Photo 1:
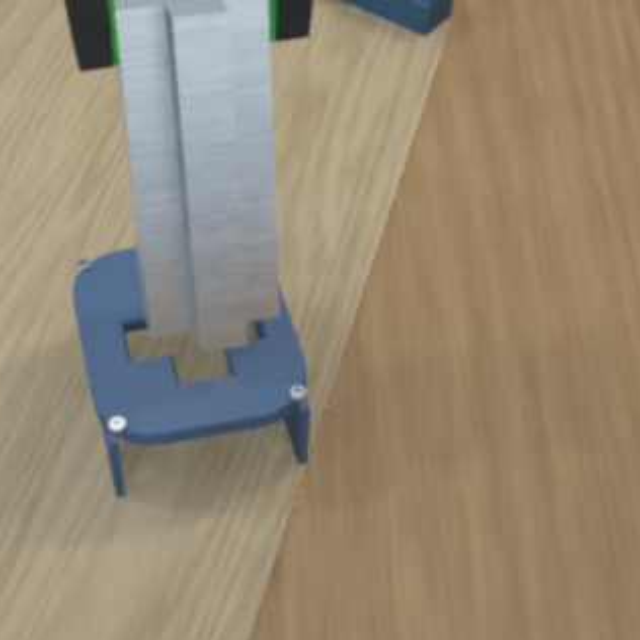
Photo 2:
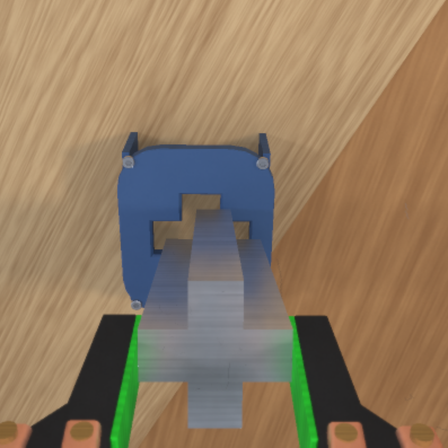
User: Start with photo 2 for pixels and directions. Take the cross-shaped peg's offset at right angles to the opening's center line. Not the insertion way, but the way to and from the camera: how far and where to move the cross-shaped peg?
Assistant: 3.1 mm closer to the camera

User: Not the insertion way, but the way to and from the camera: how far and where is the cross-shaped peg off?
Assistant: 3.1 mm too far from the camera

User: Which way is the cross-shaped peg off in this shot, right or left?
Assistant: It's off to the right.

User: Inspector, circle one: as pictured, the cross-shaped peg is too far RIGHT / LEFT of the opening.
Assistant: Right

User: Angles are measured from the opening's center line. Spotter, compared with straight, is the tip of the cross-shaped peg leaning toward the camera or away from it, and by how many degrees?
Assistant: Away from the camera, 15°
